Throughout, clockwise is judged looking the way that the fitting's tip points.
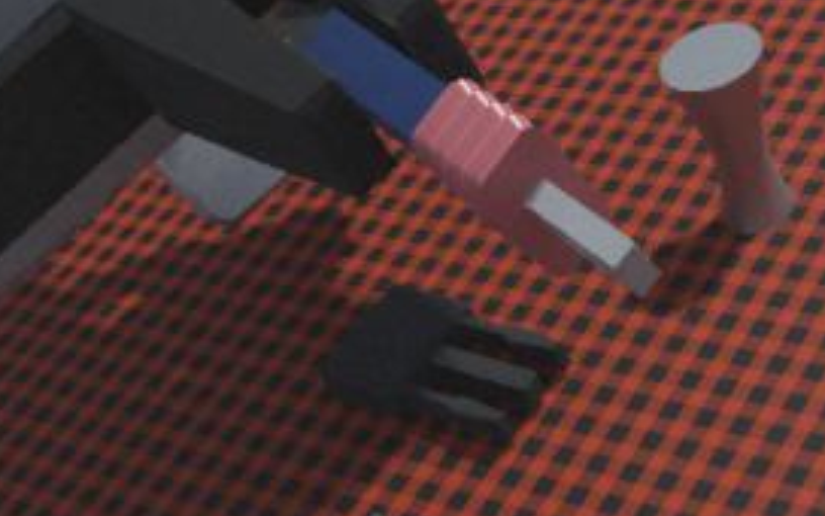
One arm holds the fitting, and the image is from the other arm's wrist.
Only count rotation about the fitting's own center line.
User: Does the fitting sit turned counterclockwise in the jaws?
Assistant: no
